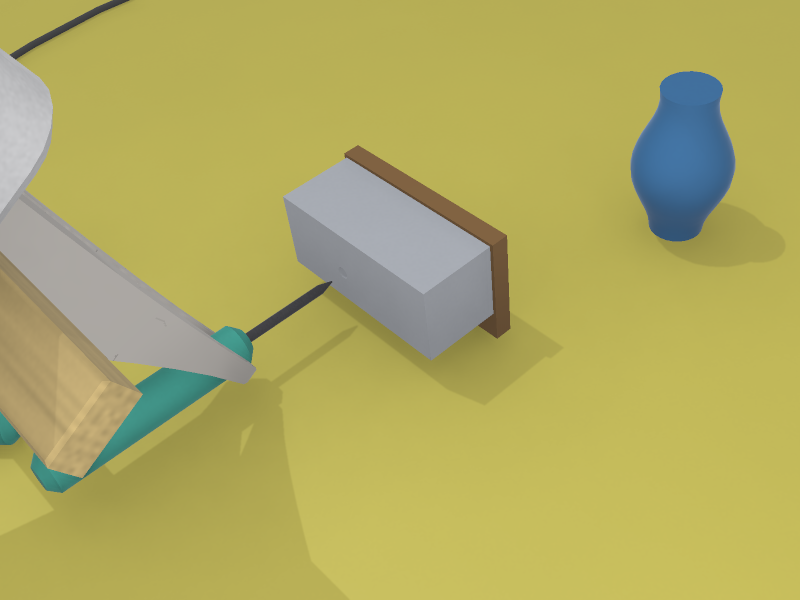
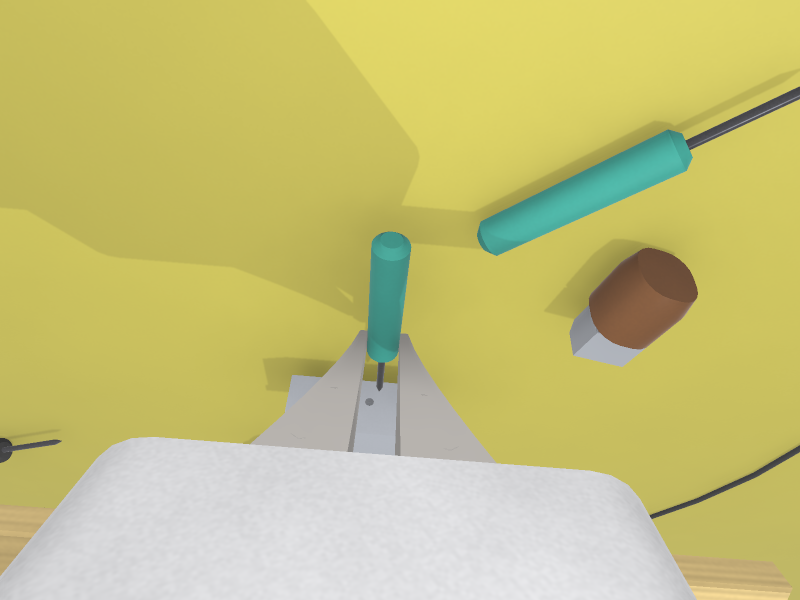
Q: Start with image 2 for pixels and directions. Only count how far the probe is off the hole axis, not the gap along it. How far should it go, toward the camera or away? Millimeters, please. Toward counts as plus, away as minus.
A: +3.5 mm
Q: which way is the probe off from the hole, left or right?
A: right
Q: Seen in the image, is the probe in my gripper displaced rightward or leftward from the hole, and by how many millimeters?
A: Rightward, 2.9 mm
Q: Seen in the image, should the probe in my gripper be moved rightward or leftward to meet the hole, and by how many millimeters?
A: Leftward, 2.9 mm
